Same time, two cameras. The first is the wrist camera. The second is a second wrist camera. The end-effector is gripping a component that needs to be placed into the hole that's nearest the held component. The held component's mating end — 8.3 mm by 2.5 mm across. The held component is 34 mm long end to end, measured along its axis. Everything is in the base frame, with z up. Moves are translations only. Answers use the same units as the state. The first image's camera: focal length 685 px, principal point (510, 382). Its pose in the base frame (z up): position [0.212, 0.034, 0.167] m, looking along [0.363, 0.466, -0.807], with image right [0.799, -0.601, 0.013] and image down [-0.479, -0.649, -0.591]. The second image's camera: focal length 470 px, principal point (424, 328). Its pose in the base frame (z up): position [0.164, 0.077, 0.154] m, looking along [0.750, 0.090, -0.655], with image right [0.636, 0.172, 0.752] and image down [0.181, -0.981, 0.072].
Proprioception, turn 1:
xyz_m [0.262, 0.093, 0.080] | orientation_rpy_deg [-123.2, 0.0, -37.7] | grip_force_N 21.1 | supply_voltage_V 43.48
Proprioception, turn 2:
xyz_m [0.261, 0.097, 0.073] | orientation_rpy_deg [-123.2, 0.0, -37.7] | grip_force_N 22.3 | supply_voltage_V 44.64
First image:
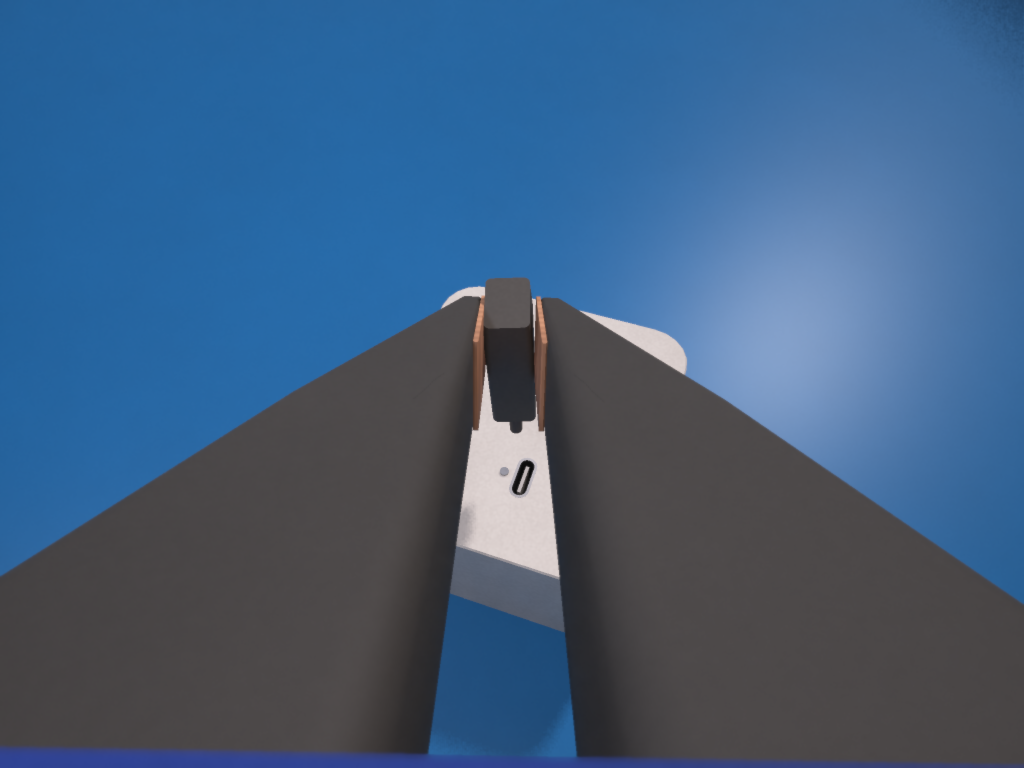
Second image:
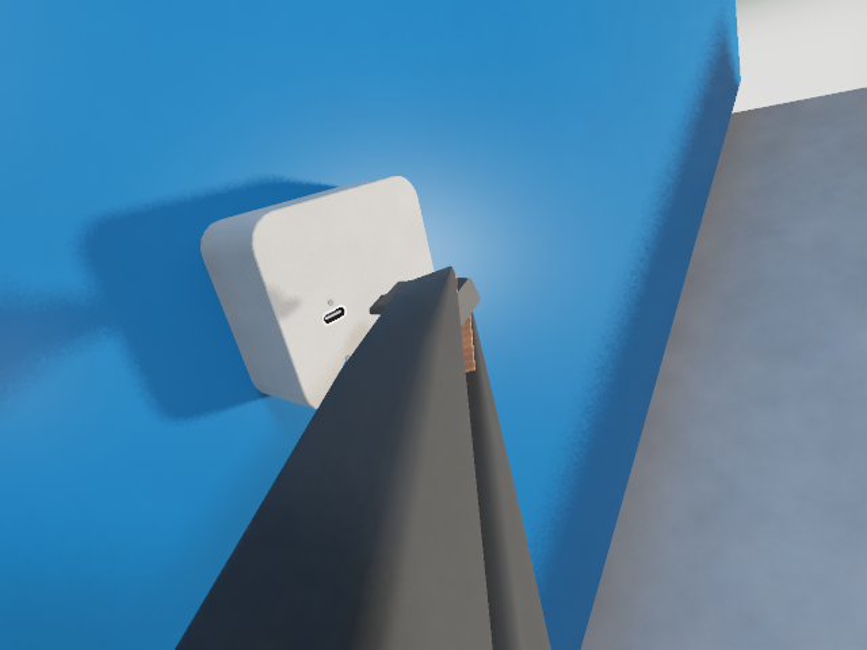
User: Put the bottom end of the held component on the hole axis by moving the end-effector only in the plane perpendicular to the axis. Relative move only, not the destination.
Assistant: [-0.001, -0.004, 0.000]
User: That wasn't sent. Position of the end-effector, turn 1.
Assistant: [0.262, 0.093, 0.080]
